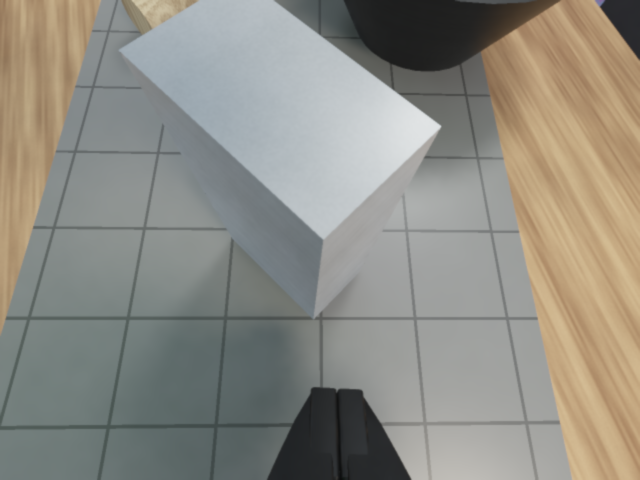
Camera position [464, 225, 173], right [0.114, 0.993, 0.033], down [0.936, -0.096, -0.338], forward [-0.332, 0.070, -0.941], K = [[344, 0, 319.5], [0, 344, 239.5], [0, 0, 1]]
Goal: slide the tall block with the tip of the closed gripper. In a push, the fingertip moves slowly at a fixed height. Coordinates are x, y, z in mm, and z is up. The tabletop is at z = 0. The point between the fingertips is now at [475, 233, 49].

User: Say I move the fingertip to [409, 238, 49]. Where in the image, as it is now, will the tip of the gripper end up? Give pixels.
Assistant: [327, 213]

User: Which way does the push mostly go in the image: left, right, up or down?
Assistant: up

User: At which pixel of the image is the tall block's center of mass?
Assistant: [289, 207]

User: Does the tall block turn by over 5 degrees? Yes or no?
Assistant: Yes
